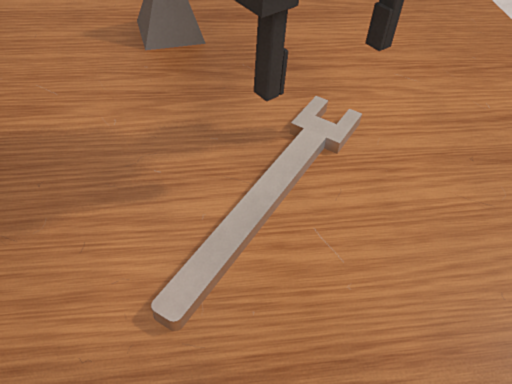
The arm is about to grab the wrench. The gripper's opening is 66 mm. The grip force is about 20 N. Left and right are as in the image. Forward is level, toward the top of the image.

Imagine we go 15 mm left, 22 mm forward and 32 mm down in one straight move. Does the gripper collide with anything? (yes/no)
no
